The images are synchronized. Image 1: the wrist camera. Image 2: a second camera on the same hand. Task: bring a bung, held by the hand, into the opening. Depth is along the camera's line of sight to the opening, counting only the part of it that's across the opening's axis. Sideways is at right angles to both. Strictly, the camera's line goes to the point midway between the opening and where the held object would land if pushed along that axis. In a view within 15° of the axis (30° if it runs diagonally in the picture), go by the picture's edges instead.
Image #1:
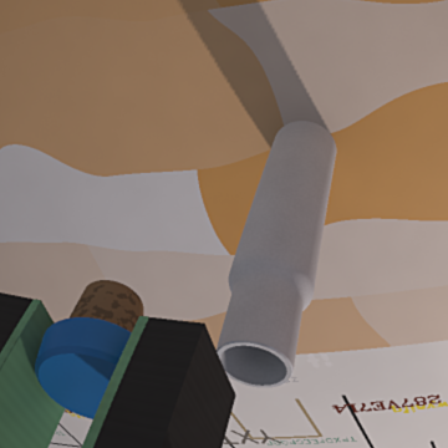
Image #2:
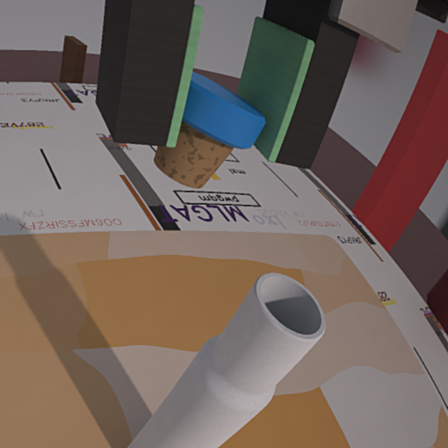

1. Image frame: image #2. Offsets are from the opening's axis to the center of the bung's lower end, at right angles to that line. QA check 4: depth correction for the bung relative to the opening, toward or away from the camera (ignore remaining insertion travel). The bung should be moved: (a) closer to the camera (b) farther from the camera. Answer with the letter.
a
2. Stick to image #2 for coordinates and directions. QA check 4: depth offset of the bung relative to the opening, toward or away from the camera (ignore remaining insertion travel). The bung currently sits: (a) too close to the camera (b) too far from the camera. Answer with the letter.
b
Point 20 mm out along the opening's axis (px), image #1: (240, 432)
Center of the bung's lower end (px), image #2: (178, 171)
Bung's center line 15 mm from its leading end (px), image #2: (205, 120)
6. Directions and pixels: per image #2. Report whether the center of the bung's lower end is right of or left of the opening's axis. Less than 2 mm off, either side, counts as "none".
Left
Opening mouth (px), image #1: (253, 366)
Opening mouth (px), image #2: (292, 304)
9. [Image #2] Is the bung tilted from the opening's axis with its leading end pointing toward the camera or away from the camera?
Toward
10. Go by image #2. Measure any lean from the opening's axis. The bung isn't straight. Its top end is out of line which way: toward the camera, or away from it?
away
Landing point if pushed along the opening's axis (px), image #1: (128, 271)
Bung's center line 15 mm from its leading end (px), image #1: (100, 356)
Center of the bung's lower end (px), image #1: (113, 303)
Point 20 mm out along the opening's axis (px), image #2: (337, 239)
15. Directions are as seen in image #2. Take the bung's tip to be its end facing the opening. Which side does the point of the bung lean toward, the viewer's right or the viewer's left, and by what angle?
The viewer's left, 8°
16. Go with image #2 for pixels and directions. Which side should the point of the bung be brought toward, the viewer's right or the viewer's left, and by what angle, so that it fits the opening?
The viewer's right, 8°
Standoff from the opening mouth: 10 mm
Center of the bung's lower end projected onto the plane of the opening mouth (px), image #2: (167, 204)
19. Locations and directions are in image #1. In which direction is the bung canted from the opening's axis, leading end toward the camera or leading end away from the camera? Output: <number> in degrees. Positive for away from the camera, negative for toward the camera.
5
